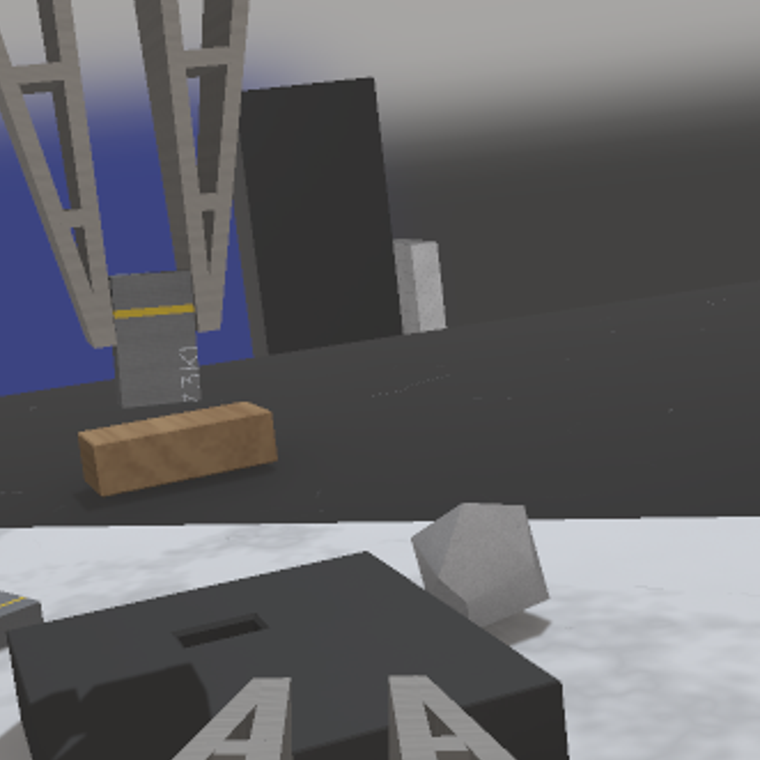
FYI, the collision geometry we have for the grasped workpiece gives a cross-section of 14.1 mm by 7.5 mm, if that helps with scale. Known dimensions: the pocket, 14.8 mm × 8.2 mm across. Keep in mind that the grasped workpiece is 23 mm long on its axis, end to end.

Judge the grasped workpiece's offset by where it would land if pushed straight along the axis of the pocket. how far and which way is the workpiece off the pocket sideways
5.1 mm left
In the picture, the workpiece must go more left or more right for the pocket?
More right
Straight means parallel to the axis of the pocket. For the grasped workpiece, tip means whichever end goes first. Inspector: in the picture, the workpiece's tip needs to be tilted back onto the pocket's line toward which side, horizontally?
Right
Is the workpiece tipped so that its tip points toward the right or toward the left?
Its tip points toward the left.
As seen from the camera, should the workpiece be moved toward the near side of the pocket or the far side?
near
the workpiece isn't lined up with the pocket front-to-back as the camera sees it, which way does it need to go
forward, toward the camera
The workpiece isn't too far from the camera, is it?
Yes, it is.
